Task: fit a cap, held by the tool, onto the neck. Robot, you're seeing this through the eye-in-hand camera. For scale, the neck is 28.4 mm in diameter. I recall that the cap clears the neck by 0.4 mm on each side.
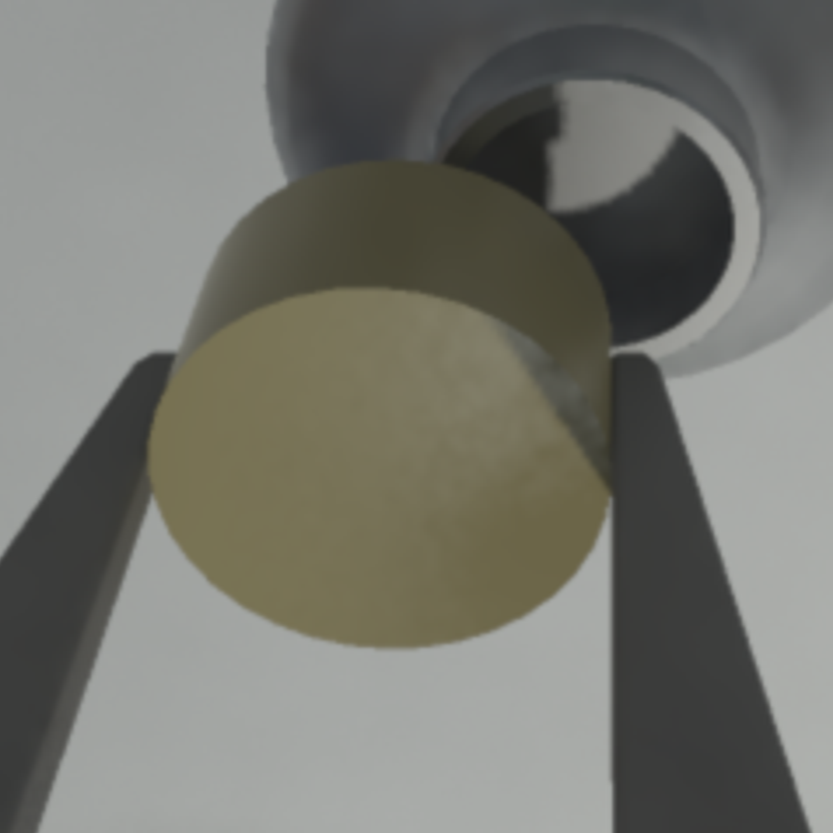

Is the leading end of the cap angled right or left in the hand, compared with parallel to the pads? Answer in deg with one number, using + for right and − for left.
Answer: 0

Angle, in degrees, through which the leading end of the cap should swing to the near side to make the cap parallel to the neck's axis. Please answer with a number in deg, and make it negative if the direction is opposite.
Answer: -2

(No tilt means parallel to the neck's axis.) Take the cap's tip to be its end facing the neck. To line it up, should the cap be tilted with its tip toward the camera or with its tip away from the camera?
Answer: Tilt it 2° with its tip away from the camera.

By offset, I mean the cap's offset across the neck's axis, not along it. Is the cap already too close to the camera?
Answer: No

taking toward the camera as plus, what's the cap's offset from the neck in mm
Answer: -11.5 mm

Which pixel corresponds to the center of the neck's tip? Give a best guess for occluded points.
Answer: [592, 230]

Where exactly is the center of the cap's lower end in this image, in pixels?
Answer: [405, 336]

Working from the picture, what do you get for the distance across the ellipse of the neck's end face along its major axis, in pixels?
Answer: 333

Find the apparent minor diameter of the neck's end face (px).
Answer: 287

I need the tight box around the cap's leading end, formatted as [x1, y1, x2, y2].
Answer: [199, 158, 609, 494]

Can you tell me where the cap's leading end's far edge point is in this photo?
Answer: [387, 493]

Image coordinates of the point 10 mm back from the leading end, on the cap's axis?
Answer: [392, 410]

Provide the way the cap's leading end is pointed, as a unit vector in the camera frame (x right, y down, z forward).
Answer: [0.00, -0.48, 0.88]

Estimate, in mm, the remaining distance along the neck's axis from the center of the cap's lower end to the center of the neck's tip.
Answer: 1.8 mm

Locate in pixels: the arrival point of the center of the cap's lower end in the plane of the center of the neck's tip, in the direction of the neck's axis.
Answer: [408, 323]

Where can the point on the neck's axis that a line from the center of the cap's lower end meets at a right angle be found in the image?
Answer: [592, 241]

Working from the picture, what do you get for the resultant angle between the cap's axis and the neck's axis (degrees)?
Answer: 2
